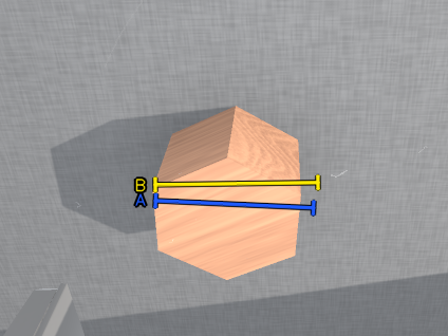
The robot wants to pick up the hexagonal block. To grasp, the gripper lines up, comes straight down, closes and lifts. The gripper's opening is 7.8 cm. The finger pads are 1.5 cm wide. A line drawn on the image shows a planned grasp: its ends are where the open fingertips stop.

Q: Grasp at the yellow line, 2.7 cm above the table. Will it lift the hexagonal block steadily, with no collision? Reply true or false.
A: true
